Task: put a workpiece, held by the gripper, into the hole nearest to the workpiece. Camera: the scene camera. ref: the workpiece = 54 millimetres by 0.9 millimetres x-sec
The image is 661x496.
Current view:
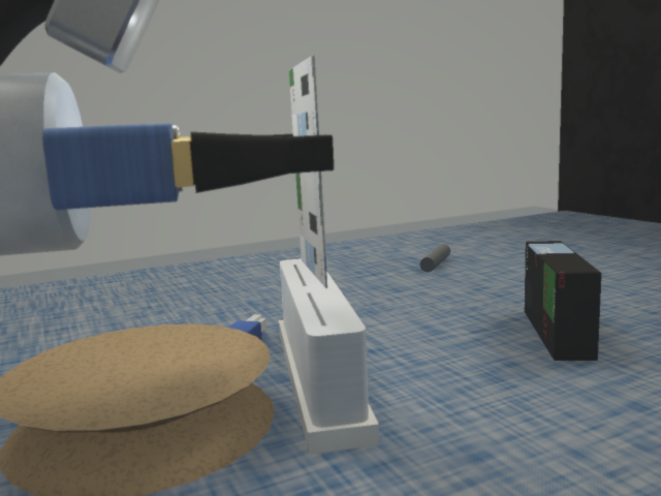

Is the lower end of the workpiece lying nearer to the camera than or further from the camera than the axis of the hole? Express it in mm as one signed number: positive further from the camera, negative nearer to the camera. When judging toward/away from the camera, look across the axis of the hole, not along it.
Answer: -22.4
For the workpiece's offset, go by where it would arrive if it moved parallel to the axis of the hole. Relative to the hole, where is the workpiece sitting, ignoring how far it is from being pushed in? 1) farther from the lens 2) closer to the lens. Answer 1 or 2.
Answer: 2
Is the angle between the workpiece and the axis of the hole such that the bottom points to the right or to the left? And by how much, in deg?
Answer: 0°
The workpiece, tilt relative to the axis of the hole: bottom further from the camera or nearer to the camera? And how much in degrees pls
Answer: 0°
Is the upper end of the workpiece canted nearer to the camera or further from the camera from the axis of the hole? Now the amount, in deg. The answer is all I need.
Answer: 0°
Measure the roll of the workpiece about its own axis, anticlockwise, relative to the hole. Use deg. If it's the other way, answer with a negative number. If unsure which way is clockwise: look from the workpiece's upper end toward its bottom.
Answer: 3
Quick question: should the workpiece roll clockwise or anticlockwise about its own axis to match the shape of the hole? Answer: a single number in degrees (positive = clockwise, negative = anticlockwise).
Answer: 3
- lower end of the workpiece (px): (313, 273)
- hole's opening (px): (315, 307)
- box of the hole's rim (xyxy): [306, 292, 326, 325]
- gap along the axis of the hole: 21.9 mm
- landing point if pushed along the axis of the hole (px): (315, 322)
